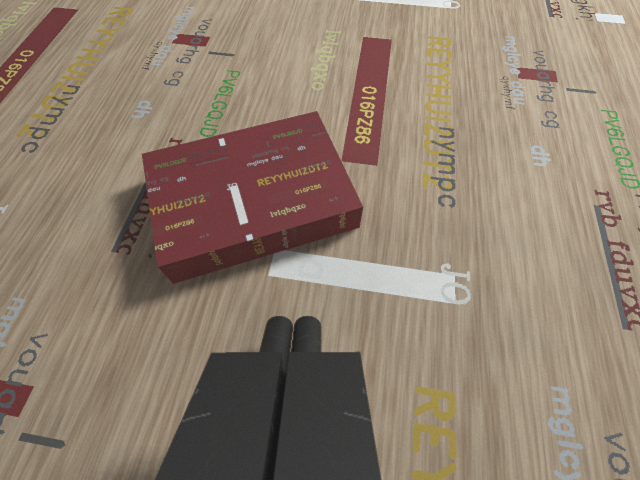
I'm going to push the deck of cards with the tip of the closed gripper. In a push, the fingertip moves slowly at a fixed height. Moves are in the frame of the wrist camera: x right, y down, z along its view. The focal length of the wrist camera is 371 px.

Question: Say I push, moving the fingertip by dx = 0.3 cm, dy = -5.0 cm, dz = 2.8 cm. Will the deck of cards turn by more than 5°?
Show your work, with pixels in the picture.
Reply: The push goes from (293, 325) to (303, 198).
In the picture, it goes mostly up.
The center of mass is at (250, 190).
The push's line passes right of the center of mass.
Pushing up, right of the center of mass, turns it counterclockwise.
Answer: Yes
